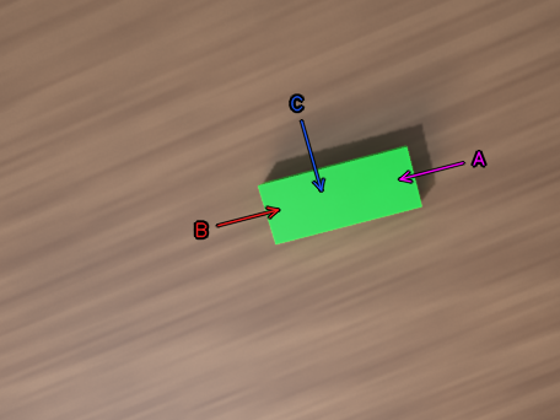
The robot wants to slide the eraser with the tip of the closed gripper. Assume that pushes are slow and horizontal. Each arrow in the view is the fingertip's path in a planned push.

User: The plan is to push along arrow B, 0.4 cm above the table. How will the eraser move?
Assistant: It slides along with almost no turn.

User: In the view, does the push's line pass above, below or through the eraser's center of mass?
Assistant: Through it

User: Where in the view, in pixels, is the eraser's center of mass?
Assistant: (341, 194)

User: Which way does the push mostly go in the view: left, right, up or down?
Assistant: right

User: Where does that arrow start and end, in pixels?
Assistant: From (217, 225) to (277, 210)
